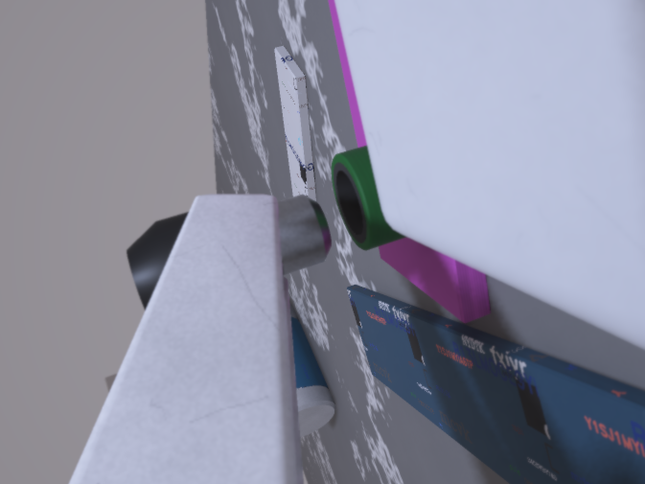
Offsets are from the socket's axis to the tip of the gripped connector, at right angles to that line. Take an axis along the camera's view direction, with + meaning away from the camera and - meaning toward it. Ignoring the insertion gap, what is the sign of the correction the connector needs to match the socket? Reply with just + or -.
+
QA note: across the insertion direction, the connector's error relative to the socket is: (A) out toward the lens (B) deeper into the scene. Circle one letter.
A
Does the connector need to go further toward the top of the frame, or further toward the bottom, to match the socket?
Further toward the top
